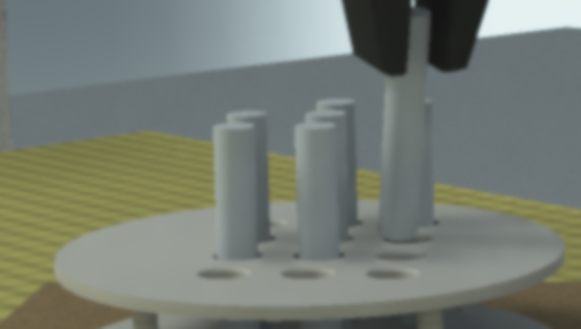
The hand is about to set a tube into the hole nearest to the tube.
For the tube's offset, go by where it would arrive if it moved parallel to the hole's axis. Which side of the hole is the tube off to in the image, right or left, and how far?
Left, 2.3 mm
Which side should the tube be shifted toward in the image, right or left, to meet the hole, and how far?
Right, 2.3 mm
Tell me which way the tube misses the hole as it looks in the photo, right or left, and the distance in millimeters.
Left, 2.3 millimeters
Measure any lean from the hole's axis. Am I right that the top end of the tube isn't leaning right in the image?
No
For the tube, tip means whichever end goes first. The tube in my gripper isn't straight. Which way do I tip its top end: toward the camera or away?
Away from the camera.
